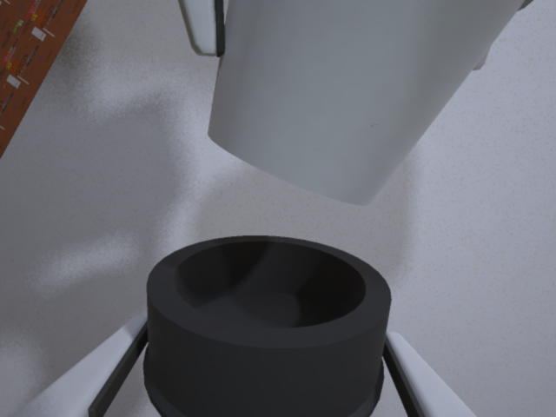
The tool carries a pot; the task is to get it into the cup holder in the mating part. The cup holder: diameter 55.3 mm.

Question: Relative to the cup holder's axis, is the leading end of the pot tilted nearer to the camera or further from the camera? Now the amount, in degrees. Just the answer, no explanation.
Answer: 3° further

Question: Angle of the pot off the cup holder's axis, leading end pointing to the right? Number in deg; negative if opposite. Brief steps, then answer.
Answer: Leading end at (290, 165)
30 mm back along its center line: (342, 47)
If it were straight, that would be at (301, 37)
The difference has a component of 41.3 px to the right
At about 4.29 px/mm, that's 41.3 / 4.29 = 9.6 mm
Its tail end leans asin(9.6 / 30) = 19° that way, so its leading end points to the left
=> -19

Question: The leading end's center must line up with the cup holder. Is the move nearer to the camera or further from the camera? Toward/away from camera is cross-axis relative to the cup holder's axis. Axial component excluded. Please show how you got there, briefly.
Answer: Leading end at (290, 165), cup holder at (271, 272)
Gap along the axis ≈ 32.8 mm
Pushed straight in, it lands at (281, 282)
Its miss has a component of 8.7 px nearer to the camera
Scale that way ≈ 1.54 px/mm
Offset = 8.7 / 1.54 = 5.6 mm
=> further
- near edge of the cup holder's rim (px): (265, 327)
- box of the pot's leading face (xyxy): [208, 131, 369, 205]
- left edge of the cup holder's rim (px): (178, 266)
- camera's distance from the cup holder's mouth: 10.0 cm
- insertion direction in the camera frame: [-0.07, 0.97, 0.24]
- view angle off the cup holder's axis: 65°
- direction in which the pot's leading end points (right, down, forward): [-0.39, 0.88, 0.27]
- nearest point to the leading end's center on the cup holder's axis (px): (278, 162)
